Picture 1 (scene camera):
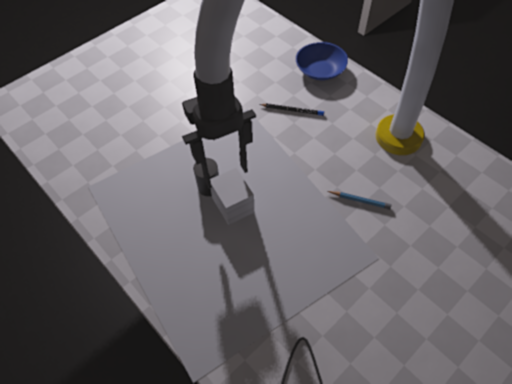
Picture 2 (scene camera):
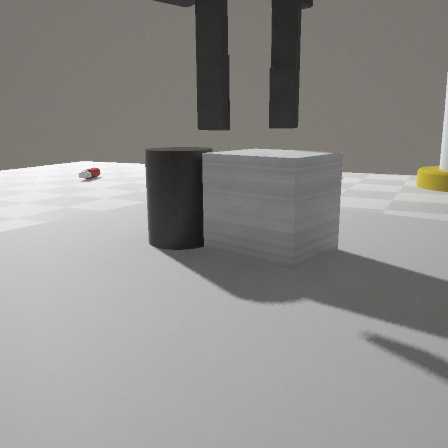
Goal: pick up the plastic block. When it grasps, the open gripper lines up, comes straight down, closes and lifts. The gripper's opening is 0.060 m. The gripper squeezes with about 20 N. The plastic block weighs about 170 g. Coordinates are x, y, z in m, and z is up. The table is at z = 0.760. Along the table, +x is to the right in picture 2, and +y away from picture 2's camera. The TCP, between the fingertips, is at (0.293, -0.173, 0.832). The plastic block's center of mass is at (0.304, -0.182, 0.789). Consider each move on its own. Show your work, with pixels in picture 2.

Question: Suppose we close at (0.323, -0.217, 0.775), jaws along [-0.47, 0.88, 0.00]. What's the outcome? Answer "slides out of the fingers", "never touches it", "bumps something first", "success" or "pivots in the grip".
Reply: Open fingertips: (279, 228) and (353, 254)
Their height above the table: 0.015 m
Way in: a finger hits the plastic block at (266, 154).
Answer: bumps something first

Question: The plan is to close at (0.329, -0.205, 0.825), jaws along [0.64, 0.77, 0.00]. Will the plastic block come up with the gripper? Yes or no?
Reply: Open fingertips: (293, 145) and (347, 140)
Their height above the table: 0.065 m
Way in: clear.
Between the pads: nothing. They close 0.007 m short of it.
Answer: No

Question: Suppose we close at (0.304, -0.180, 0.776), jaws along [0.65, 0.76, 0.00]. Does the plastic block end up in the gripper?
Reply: Open fingertips: (238, 232) and (296, 214)
Their height above the table: 0.016 m
Way in: clear.
The fingers overlap it by 0.042 m from their tips.
Width at the pads: 0.051 m
Once gripped, the pads press on it head-on.
Weight: about 170 g
Center of mass: (271, 202), 0.002 m horizontally from the middle of where it's gripped
The pads can hold that.
Answer: Yes.

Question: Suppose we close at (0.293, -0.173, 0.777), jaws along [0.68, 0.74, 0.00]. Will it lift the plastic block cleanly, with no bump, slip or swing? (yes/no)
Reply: Open fingertips: (217, 227) and (279, 211)
Their height above the table: 0.017 m
Way in: clear.
The fingers overlap it by 0.042 m from their tips.
Width at the pads: 0.052 m
Once gripped, the pads press on it head-on.
Weight: about 170 g
Center of mass: (271, 202), 0.015 m horizontally from the middle of where it's gripped
The pads can hold that.
Answer: yes

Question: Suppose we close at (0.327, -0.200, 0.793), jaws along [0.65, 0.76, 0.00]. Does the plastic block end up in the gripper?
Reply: Open fingertips: (286, 209) and (340, 194)
Their height above the table: 0.033 m
Way in: clear.
The fingers overlap it by 0.026 m from their tips.
Width at the pads: 0.051 m
Once gripped, the pads press on it head-on.
Weight: about 170 g
Center of mass: (271, 202), 0.029 m horizontally from the middle of where it's gripped
The pads can hold that.
Answer: Yes.

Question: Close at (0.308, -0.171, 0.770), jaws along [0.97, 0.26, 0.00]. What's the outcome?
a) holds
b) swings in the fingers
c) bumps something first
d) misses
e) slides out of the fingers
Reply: Open fingertips: (229, 232) and (319, 225)
Their height above the table: 0.010 m
Way in: a finger hits the plastic block at (233, 154).
Answer: c

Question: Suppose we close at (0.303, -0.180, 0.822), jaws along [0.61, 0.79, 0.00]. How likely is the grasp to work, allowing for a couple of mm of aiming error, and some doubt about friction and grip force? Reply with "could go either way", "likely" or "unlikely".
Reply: Open fingertips: (240, 149) and (295, 144)
Their height above the table: 0.062 m
Way in: clear.
Between the pads: nothing. They close 0.003 m short of it.
Answer: unlikely
